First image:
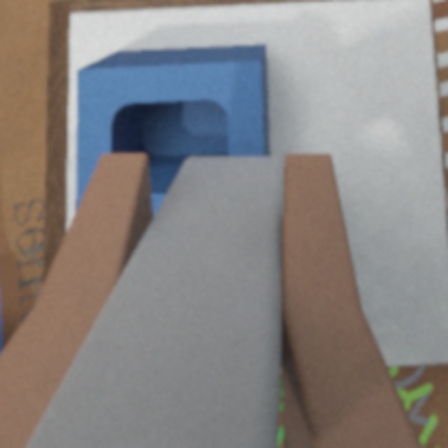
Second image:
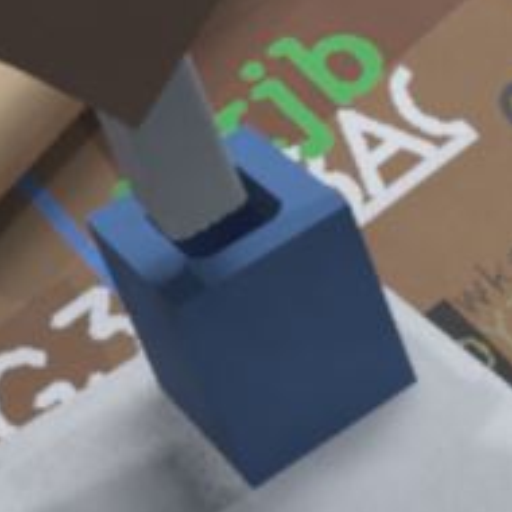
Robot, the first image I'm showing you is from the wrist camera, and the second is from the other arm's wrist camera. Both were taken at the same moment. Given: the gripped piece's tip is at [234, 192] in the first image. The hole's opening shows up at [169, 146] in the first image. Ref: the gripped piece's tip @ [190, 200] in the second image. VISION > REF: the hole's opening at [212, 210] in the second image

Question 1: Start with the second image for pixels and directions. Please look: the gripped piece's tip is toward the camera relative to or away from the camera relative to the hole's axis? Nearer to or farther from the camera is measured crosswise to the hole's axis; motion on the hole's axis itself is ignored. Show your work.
The second image: tip at [190, 200], hole at [212, 210]
The first image: tip at [234, 192], hole at [169, 146]
Let g be the gap along the axis, d the offset away from the second image's camera, and s the offset to the right in the second image
s ≈ -2.0 mm
In the second image it looks 2.0 mm out along the axis: 0.86 g + 0.5 d = 2.0
In the first image it looks 11.0 mm across the axis (right is positive): -0.91 d - 0.41 s = 11.0
Solving: g = 8.8 mm, d = -11.2 mm
So: Toward
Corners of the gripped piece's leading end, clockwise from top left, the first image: [187, 159], [282, 159], [281, 226], [185, 226]
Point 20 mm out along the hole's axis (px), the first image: [144, 183]
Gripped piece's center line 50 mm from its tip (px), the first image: [183, 384]
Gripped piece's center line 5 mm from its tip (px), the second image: [175, 164]
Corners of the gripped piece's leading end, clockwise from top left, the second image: [136, 197], [201, 161], [246, 203], [178, 242]
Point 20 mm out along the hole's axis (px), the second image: [155, 72]
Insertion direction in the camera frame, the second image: [0.29, 0.88, 0.38]
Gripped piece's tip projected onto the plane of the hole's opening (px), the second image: [216, 262]
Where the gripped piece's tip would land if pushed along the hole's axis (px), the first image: [238, 175]
